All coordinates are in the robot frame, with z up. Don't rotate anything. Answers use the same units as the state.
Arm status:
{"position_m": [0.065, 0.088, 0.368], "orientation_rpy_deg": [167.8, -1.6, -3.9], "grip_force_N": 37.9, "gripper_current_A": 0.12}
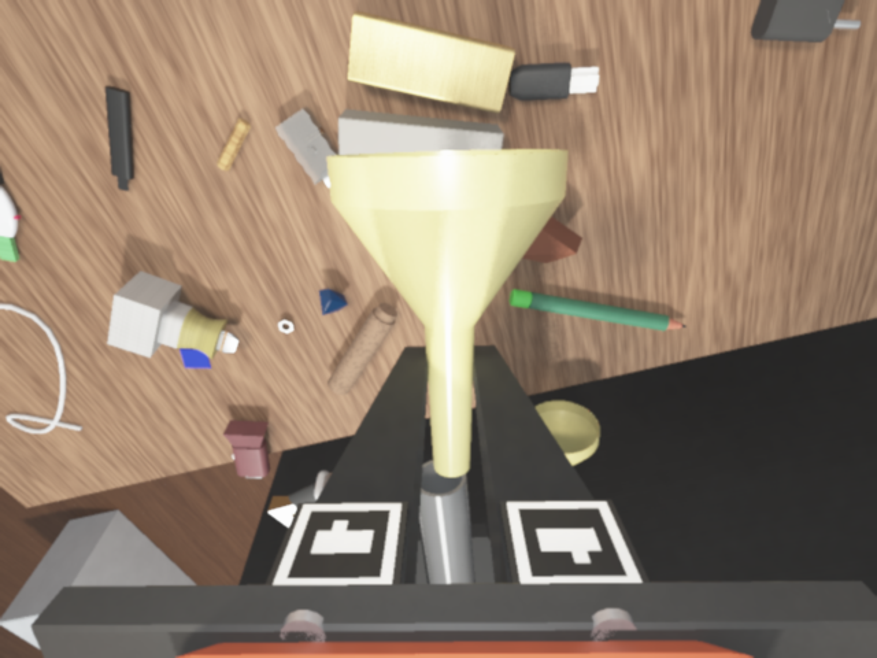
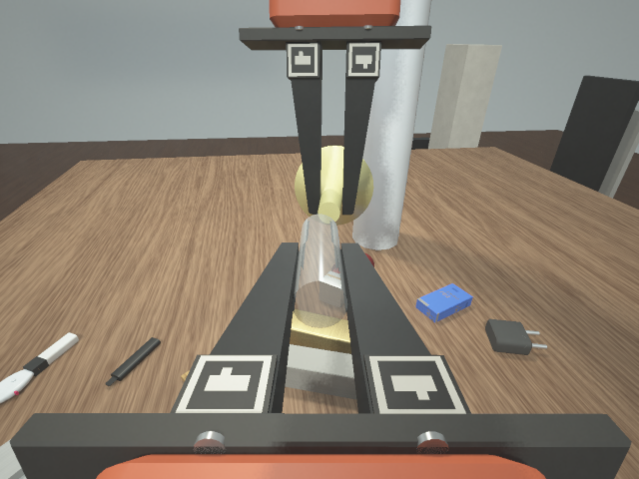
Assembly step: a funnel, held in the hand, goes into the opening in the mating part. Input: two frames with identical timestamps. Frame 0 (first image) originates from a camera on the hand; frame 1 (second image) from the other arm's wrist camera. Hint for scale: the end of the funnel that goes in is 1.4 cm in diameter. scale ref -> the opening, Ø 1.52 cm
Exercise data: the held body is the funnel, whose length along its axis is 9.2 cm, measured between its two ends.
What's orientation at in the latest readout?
[167.8, -1.6, -3.9]
